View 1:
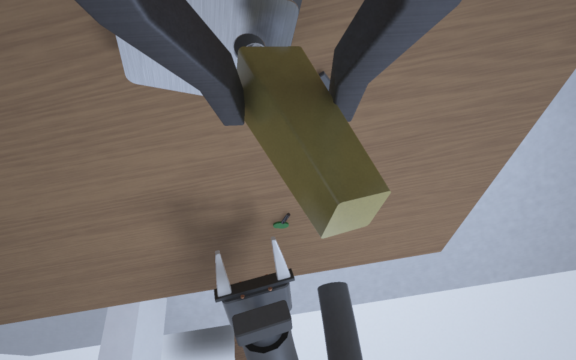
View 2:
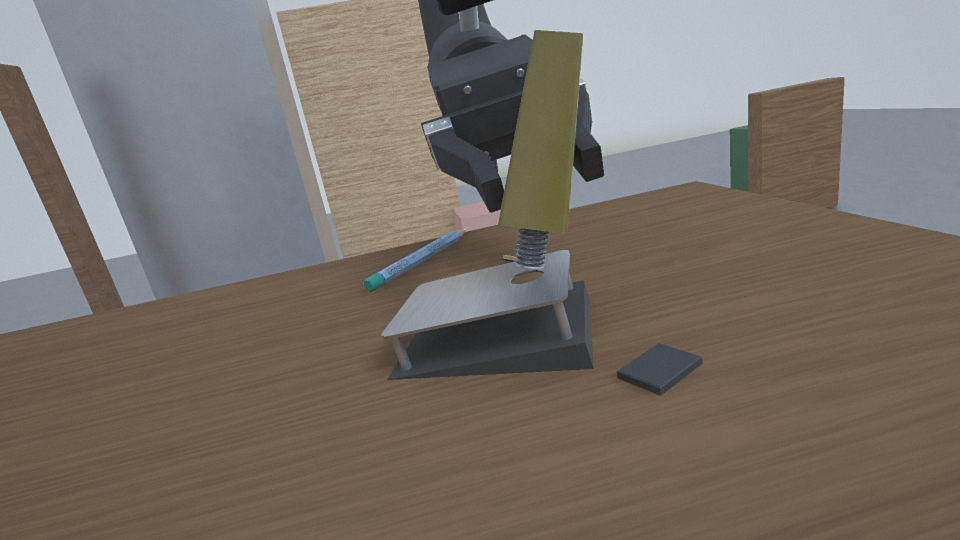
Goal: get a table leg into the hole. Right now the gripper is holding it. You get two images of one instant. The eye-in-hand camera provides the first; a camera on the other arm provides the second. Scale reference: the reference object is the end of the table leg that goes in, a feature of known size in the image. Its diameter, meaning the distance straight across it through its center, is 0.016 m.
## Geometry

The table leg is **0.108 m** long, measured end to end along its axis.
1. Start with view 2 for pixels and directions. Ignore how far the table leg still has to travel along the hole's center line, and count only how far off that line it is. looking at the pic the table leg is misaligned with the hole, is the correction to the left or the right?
to the left
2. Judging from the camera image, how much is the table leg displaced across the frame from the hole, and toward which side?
3 mm toward the right
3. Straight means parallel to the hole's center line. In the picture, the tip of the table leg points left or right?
left
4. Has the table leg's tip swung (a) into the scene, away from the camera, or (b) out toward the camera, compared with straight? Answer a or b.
b
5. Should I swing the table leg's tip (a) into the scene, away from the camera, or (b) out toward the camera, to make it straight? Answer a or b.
a
